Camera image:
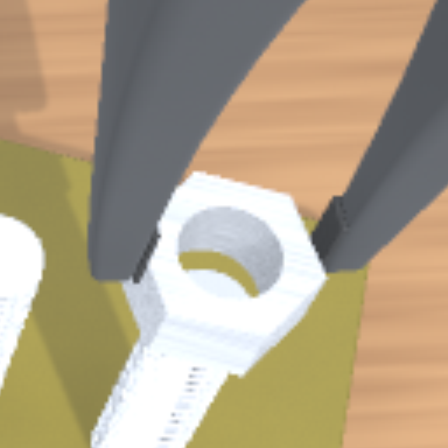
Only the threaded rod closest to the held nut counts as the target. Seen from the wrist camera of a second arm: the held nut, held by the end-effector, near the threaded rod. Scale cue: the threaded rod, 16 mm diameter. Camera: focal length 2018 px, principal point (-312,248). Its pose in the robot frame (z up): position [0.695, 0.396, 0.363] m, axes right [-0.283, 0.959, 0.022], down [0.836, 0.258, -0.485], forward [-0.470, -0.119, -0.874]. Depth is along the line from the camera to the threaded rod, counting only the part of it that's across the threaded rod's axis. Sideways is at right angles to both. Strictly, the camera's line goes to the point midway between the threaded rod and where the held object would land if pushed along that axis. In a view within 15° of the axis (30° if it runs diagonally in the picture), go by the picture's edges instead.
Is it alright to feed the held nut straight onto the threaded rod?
Not yet. Move the held nut 1.1 mm to the right and 3.5 mm away from the viewer. Then guide it straight on.

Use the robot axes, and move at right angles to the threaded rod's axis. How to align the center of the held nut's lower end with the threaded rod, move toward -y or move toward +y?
+y

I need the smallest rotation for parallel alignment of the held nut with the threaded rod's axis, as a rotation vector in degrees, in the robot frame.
[0, 0, 0]

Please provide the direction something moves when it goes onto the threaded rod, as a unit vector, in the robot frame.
[0.00, 0.00, -1.00]

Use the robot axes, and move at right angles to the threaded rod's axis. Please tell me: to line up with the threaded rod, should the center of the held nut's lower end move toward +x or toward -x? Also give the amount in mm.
-x, 3.2 mm

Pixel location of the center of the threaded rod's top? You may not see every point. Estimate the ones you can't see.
(208,309)

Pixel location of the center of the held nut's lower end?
(207,294)

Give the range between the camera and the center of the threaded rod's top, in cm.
33.9 cm

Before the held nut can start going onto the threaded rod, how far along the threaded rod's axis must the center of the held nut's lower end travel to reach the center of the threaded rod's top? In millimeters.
9.8 mm

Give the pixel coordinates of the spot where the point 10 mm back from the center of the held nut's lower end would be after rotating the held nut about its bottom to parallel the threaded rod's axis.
(223,264)

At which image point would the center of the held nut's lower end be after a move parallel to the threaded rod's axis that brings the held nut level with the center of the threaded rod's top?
(192,322)
